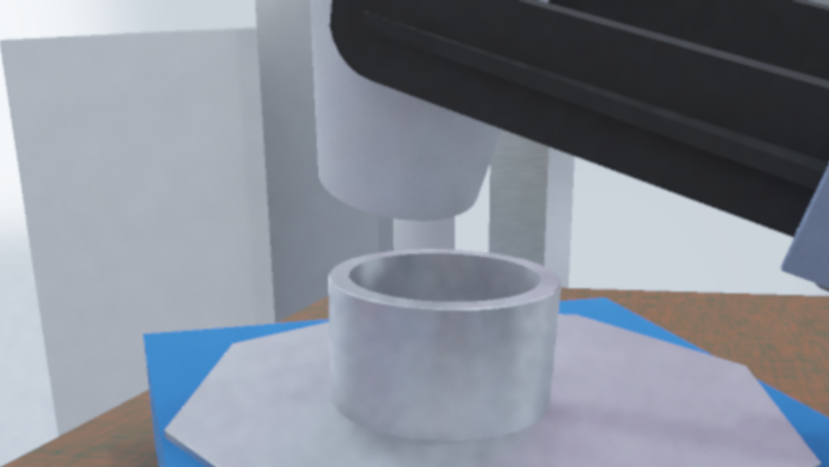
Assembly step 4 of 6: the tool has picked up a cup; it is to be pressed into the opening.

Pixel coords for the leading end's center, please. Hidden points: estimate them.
(398, 181)

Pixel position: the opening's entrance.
(444, 275)

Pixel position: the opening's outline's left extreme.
(349, 273)

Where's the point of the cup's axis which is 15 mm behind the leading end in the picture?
(407, 125)

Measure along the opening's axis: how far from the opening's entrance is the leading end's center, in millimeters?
22.7 mm

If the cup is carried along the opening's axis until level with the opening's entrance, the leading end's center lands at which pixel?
(397, 267)

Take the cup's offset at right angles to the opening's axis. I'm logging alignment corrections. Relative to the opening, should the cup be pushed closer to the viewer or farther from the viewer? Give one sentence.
It should be pushed closer to the viewer.

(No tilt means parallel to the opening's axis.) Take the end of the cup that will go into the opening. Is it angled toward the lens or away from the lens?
Away from the lens

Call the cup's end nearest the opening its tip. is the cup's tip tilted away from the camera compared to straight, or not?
yes

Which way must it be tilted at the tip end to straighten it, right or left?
right

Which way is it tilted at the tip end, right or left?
left

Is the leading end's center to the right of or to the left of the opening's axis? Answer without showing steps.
left

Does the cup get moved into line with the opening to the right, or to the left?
right
